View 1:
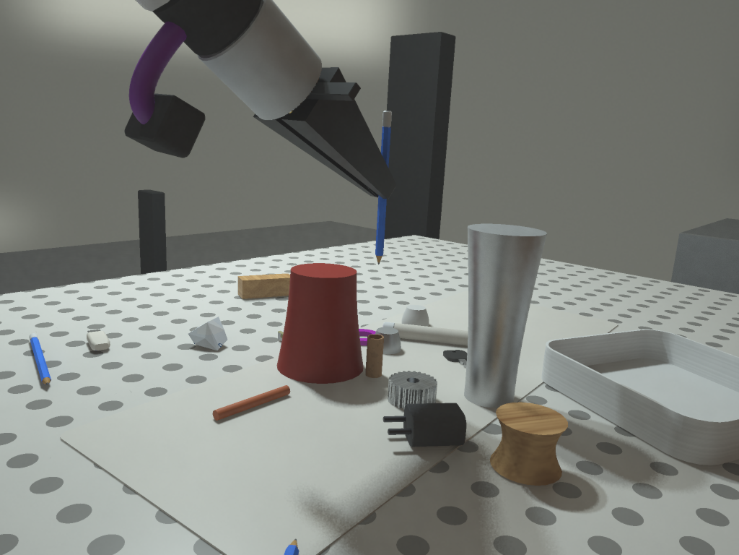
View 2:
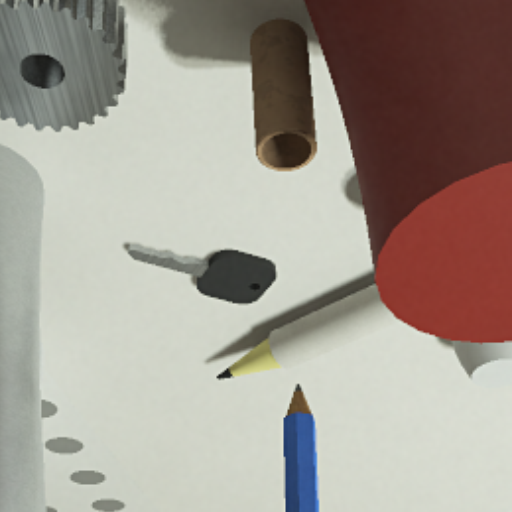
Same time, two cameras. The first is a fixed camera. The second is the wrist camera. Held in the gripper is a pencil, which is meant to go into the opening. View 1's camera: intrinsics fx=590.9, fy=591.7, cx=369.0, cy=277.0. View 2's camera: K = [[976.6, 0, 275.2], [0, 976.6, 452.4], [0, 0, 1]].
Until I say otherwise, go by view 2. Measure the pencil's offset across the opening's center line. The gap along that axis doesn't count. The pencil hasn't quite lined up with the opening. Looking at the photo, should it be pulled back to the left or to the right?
It should be pulled back to the right.

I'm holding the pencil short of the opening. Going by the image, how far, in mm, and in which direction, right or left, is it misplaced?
1.1 mm, left

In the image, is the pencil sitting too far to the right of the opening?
No

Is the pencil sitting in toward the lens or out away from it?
in

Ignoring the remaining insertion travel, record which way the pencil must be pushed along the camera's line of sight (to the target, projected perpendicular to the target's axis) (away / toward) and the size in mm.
Away, 2.9 mm

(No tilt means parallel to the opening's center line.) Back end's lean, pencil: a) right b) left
b

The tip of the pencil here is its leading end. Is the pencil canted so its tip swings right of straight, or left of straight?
Right

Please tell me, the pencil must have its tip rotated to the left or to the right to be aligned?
To the left.
